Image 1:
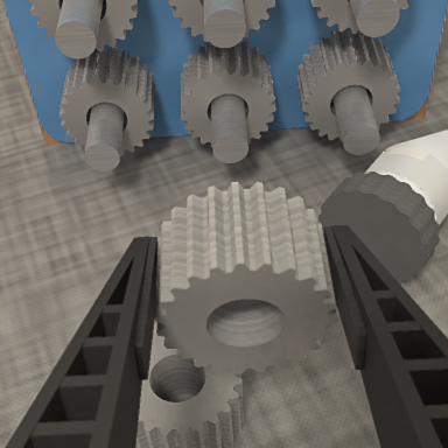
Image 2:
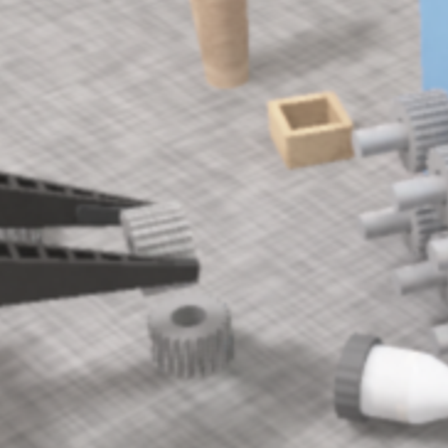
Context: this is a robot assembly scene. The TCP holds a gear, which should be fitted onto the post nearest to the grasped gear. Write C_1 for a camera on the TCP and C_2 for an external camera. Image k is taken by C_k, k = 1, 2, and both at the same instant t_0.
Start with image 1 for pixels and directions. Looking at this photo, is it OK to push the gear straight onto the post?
Yes. It's lined up and straight, so guide it straight on.
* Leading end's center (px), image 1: (240, 243)
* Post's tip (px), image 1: (225, 29)
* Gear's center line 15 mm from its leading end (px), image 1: (244, 305)
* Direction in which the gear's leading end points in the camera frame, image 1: [-0.01, -0.76, 0.65]
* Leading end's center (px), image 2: (186, 242)
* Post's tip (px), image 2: (393, 198)
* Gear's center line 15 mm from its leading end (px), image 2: (144, 251)
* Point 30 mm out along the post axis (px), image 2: (316, 214)
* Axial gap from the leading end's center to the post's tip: 78.4 mm
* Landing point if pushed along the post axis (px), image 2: (393, 198)
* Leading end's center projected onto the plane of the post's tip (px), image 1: (224, 29)
